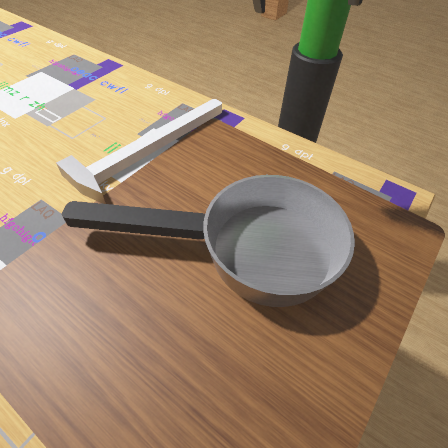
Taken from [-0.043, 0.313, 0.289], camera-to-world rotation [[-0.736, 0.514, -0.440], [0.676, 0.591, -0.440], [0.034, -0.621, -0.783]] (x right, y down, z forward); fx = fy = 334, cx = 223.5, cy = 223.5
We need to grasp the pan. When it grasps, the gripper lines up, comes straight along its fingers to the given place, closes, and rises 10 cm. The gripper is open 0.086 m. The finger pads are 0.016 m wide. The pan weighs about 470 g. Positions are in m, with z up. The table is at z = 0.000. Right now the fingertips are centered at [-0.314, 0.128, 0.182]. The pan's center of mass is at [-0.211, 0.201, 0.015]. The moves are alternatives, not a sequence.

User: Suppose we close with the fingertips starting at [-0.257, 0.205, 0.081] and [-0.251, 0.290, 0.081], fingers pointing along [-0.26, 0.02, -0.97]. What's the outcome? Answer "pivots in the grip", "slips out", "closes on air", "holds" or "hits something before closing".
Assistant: closes on air

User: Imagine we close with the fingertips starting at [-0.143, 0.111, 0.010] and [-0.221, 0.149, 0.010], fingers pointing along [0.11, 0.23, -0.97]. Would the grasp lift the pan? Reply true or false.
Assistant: false
